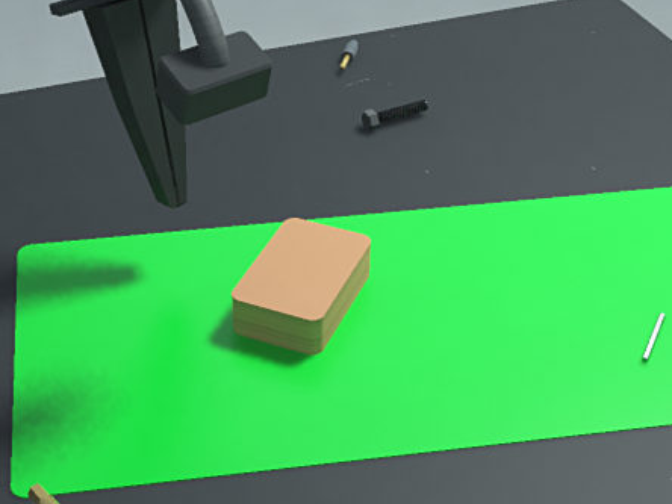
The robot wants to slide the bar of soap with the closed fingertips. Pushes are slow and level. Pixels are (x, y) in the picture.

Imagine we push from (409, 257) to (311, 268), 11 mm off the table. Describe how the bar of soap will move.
It slides, and turns counterclockwise by about 25° (seen from above).
